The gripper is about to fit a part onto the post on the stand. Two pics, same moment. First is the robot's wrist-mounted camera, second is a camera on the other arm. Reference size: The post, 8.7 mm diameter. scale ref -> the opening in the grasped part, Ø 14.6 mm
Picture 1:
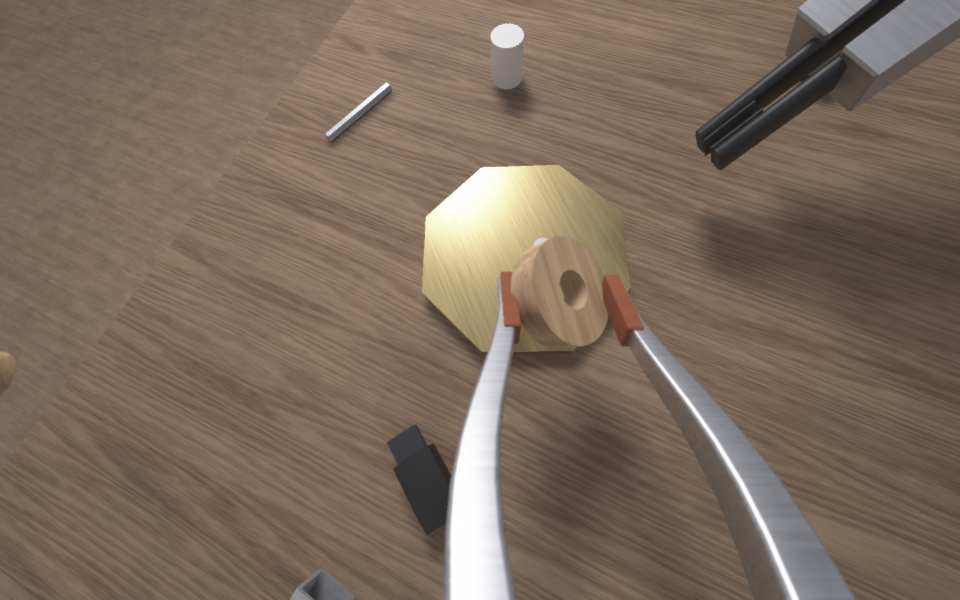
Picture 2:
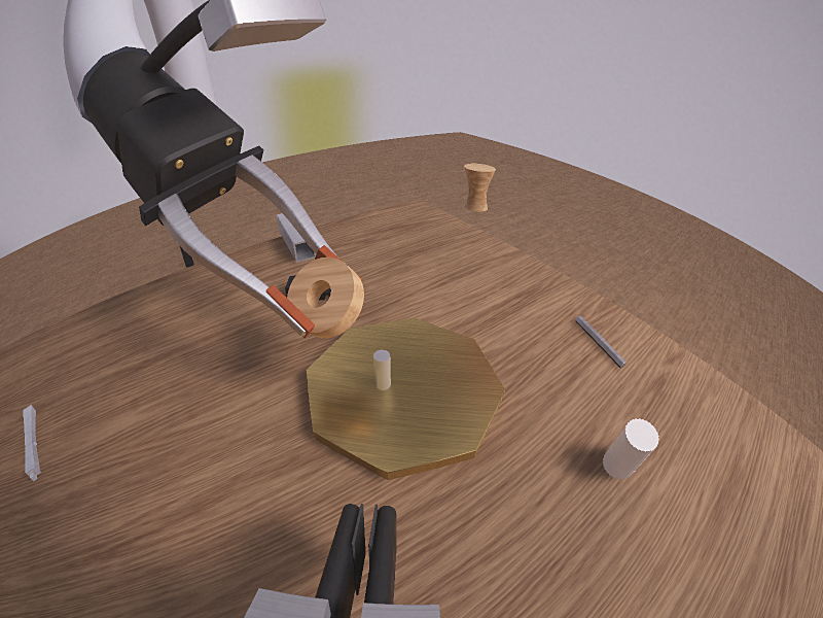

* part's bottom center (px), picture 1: [550, 296]
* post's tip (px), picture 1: [542, 246]
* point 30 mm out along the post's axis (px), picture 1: [550, 212]
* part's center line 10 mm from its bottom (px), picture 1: [571, 290]
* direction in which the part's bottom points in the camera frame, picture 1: [-0.58, 0.21, 0.79]
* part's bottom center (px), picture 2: [329, 301]
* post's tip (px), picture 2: [381, 355]
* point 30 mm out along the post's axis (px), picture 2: [379, 310]
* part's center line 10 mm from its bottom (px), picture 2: [319, 294]
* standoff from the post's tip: 23 mm
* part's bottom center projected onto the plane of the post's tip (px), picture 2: [334, 333]
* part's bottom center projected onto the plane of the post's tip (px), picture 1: [544, 312]
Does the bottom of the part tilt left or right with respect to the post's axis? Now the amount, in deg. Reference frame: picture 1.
38 degrees left
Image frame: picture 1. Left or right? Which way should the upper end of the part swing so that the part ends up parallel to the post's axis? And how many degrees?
38 degrees left
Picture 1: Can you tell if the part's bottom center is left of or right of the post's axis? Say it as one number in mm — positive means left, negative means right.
-9
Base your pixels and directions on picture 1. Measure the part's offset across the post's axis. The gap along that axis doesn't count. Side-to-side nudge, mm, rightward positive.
-9 mm
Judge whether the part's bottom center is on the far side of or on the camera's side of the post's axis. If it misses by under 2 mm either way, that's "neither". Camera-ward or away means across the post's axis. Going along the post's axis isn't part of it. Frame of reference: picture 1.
camera's side
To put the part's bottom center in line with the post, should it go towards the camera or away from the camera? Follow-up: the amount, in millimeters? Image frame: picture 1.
31 mm away
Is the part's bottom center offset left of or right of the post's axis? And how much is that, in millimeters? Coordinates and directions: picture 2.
24 mm left
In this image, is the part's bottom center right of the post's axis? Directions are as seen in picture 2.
no
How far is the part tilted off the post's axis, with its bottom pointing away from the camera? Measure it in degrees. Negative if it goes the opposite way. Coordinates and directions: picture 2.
31
